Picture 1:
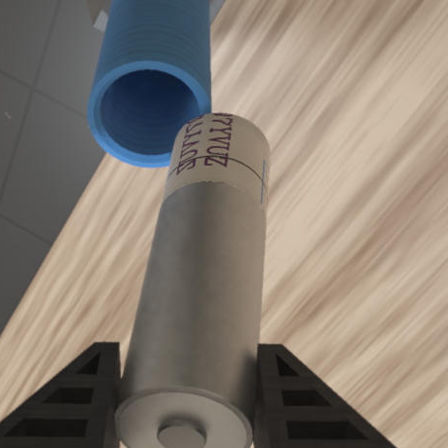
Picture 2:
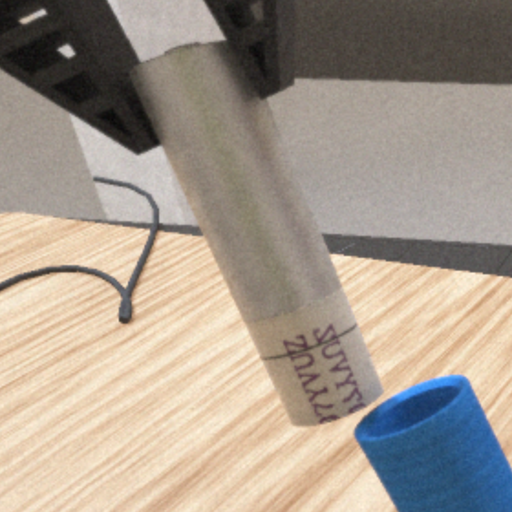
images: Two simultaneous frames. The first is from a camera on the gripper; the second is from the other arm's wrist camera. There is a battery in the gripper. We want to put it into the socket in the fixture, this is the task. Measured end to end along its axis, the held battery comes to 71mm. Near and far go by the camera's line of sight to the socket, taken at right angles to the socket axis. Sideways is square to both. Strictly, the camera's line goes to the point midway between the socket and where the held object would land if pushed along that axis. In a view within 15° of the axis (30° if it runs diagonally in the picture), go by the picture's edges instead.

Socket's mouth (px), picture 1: (149, 116)
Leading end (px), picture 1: (222, 152)
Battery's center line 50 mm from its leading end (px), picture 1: (197, 328)
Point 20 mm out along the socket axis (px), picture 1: (144, 169)
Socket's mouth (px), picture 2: (411, 406)
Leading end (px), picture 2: (338, 407)
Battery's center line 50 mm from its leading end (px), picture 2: (235, 169)
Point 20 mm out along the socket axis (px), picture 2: (365, 320)
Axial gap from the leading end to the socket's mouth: 4.2 mm
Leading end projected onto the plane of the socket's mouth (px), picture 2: (347, 423)
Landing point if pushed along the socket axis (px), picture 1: (221, 141)
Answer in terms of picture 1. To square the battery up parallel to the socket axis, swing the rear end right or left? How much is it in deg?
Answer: Right, 6°
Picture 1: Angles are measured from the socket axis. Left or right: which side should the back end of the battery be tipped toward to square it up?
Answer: Right
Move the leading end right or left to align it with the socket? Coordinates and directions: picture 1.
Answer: Left
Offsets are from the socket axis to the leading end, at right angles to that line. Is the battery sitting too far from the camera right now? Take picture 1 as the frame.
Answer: Yes
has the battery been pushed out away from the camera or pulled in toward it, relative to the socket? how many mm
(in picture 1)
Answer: pushed out away from the camera, 5.8 mm
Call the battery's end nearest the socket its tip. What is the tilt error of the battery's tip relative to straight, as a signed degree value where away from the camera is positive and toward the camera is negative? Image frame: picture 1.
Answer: -3°
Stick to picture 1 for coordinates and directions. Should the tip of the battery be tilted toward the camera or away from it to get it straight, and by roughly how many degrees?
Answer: Away from the camera, 3°
